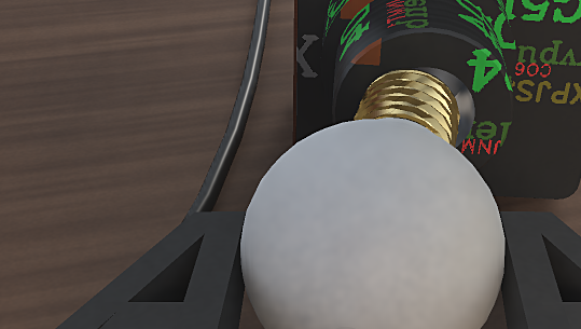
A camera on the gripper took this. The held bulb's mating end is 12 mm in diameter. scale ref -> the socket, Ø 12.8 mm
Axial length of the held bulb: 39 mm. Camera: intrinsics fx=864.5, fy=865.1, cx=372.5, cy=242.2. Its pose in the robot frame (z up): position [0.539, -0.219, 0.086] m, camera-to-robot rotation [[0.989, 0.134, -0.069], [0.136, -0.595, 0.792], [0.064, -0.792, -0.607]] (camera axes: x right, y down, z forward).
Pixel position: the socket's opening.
(422, 114)
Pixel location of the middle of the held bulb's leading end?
(410, 112)
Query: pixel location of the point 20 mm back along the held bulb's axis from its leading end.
(383, 210)
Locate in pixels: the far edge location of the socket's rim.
(426, 159)
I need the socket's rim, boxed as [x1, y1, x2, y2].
[371, 67, 474, 159]
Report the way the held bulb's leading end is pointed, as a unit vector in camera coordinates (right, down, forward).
[0.16, -0.61, 0.78]
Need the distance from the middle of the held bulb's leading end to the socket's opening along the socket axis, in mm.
4
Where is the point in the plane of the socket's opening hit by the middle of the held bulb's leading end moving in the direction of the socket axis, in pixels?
(408, 95)
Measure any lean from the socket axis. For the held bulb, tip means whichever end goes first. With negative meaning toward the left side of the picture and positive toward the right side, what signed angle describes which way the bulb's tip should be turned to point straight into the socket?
-9°
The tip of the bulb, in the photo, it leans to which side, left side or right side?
right
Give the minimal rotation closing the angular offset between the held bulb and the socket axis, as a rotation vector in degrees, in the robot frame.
[-1, 0, 9]
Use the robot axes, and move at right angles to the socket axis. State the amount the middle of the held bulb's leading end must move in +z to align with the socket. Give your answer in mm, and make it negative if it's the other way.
-3
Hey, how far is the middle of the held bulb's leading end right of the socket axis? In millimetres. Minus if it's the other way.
-2
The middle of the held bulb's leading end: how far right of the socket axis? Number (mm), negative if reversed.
-2
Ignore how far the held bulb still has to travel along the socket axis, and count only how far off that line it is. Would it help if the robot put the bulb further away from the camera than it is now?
Yes
